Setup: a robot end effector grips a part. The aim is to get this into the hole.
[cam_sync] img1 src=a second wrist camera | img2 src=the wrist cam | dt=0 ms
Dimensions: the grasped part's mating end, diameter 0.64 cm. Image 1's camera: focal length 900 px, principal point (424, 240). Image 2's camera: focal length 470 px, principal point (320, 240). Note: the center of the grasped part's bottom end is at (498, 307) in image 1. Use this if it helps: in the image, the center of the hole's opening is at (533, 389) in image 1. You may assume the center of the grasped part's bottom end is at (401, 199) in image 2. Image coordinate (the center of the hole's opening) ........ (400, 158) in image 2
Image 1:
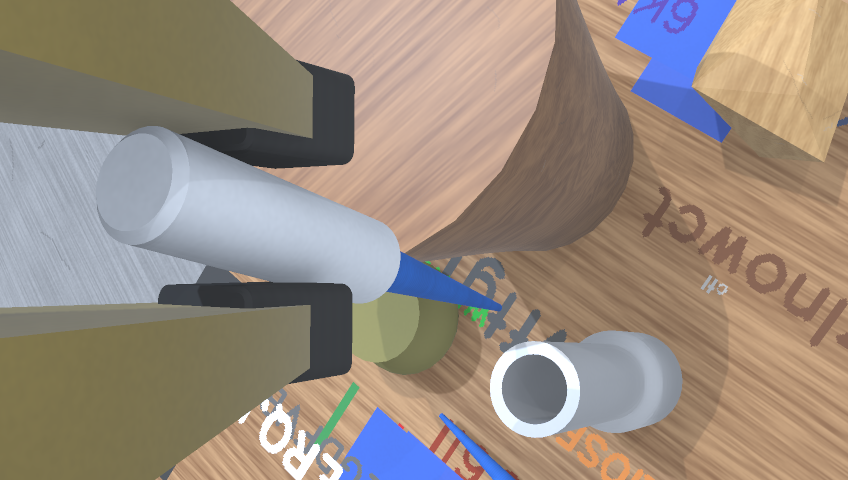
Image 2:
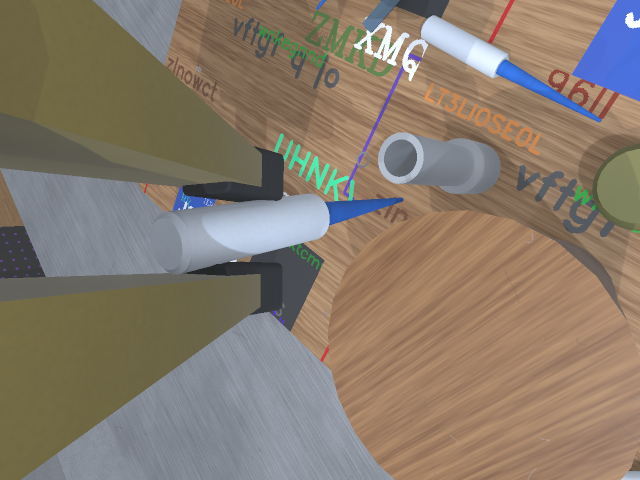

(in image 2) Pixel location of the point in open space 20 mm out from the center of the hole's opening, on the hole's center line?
(367, 153)
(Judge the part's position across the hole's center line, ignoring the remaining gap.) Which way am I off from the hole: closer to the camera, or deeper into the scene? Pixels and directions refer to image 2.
Closer to the camera.
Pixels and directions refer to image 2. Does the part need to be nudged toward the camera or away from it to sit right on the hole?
Away from it
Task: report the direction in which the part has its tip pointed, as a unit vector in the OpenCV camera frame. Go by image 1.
[0.45, 0.19, 0.87]
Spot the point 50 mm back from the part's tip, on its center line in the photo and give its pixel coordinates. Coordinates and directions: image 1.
(341, 253)
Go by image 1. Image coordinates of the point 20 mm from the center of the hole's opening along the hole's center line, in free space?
(488, 393)
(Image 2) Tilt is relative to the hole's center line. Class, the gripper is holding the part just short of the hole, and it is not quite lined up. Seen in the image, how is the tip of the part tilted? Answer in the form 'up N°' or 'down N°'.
up 5°
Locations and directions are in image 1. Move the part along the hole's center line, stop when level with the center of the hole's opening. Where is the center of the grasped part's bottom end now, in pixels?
(515, 309)
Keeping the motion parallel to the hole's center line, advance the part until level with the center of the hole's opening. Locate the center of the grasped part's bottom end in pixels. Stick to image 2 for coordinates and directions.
(412, 199)
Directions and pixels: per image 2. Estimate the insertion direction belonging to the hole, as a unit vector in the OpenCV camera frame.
[0.60, -0.07, 0.79]
